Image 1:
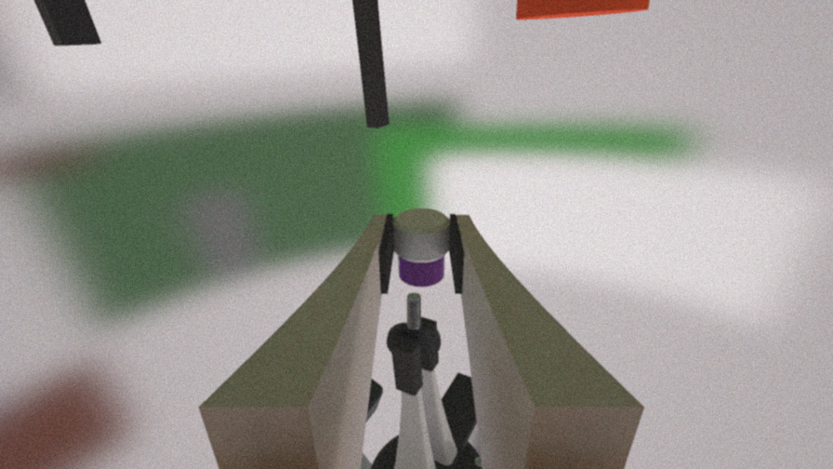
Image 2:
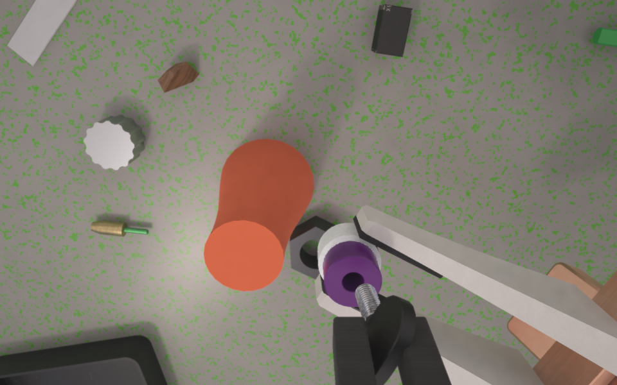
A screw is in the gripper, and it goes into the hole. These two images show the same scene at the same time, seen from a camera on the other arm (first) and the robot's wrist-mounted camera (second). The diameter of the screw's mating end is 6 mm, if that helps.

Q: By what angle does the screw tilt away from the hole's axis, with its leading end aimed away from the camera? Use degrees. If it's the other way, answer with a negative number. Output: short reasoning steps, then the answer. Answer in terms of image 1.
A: Leading end at [414, 296]
20 mm back along its center line: [413, 337]
If it were straight, that would be at [414, 335]
The difference has a component of 2.4 px closer to the camera
At about 1.64 px/mm, that's 2.4 / 1.64 = 1.5 mm
Its tail end leans asin(1.5 / 20) = 4° that way, so its leading end points farther from the camera
Answer: 4
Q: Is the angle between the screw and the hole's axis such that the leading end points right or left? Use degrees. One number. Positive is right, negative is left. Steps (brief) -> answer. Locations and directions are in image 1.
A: Leading end at [414, 296]
20 mm back along its center line: [413, 337]
If it were straight, that would be at [414, 335]
The difference has a component of 0.7 px left
At about 2.4 px/mm, that's 0.7 / 2.4 = 0.3 mm
Its tail end leans asin(0.3 / 20) = 1° that way, so its leading end points right
Answer: 1
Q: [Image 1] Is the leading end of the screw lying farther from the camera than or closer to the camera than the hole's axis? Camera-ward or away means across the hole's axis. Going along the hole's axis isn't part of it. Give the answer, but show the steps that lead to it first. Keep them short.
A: Image 1: leading end at [414, 296], hole at [421, 274]
Image 2: leading end at [365, 292], hole at [353, 282]
Let g be the gap along the axis, d the offset away from image 1's camera, and s the offset to the right in image 1
s ≈ -3.0 mm
In image 1 it looks 8.4 mm out along the axis: 0.84 g - 0.54 d - 0.01 s = 8.4
In image 2 it looks 2.8 mm across the axis (right is positive): -0.75 d - 0.66 s = 2.8
Solving: g = 9.3 mm, d = -1.1 mm
Answer: Closer
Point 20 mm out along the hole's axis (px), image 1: [421, 316]
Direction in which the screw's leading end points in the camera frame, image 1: [0.01, -0.92, -0.39]
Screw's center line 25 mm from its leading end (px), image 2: [385, 350]
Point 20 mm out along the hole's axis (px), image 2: [360, 320]
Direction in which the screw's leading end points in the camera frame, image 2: [-0.07, -0.33, 0.94]
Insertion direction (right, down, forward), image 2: [0.00, -0.31, 0.95]
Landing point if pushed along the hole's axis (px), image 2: [361, 276]
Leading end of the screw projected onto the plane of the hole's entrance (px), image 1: [413, 276]
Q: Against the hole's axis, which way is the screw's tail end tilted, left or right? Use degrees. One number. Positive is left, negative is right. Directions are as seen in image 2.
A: -4
